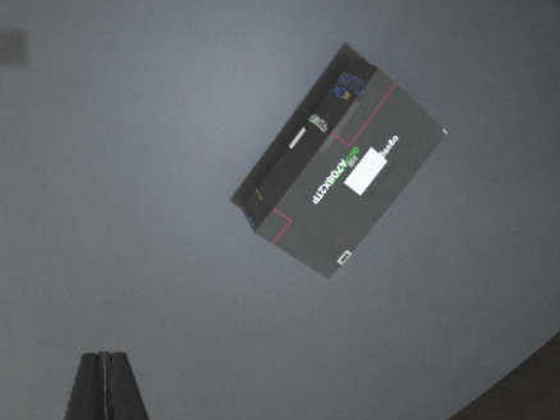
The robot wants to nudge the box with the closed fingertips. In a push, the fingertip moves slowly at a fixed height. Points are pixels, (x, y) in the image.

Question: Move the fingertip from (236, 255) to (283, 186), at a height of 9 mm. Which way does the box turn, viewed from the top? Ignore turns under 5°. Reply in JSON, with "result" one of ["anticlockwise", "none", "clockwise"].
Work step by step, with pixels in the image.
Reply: In the image, it goes mostly up.
The center of mass is at (344, 170). Projected to the push's height, it's at (341, 167).
The push's line passes left of the center of mass.
Pushing up, left of the center of mass, turns it clockwise.
Answer: {"result": "clockwise"}
